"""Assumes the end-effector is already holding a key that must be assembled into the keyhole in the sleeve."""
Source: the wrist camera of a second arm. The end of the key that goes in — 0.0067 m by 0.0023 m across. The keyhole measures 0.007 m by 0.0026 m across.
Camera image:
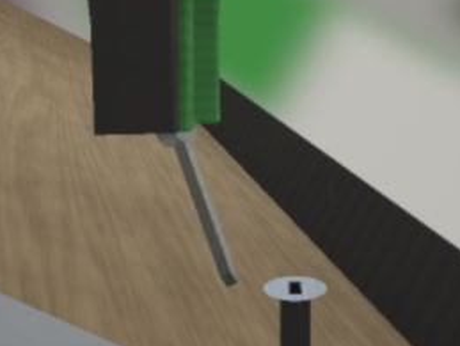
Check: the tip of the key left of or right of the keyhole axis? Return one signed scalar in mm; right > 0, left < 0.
-12.5
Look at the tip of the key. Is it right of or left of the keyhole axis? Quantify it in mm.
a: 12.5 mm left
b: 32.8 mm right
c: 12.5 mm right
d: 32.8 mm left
a
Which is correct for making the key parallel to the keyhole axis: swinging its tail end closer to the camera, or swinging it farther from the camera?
closer
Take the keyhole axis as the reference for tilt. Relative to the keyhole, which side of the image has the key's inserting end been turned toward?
Right
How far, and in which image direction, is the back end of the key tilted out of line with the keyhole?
21° to the left
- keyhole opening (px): (295, 288)
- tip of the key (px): (232, 283)
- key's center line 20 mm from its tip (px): (199, 189)
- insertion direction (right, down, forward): [0.00, 1.00, -0.08]
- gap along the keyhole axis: 1.0 mm
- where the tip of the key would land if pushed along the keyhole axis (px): (232, 288)
